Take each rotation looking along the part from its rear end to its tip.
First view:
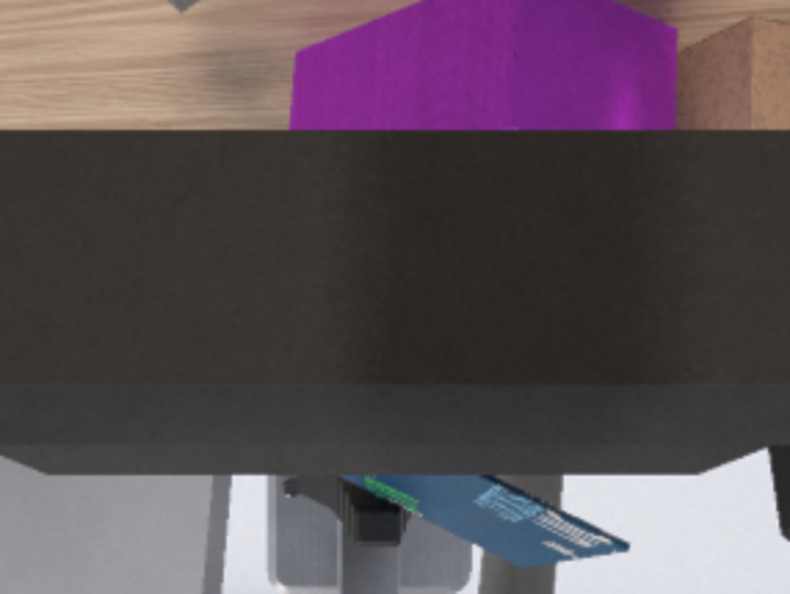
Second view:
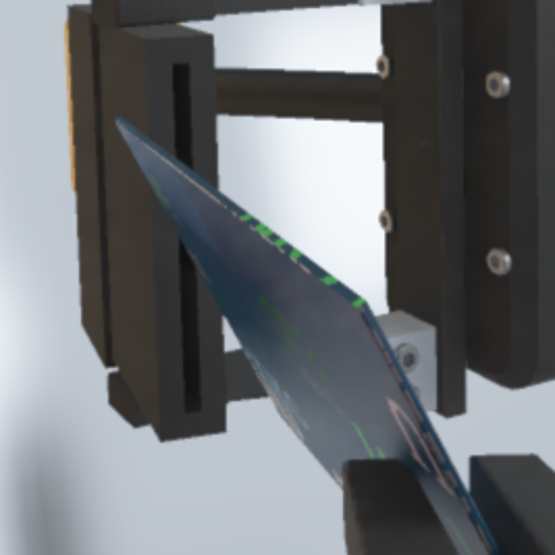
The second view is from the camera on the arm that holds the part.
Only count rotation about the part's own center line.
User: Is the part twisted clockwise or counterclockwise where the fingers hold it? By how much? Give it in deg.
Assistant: counterclockwise, 27 degrees
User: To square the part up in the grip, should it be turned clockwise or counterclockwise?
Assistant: clockwise
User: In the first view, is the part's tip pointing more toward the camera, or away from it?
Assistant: toward
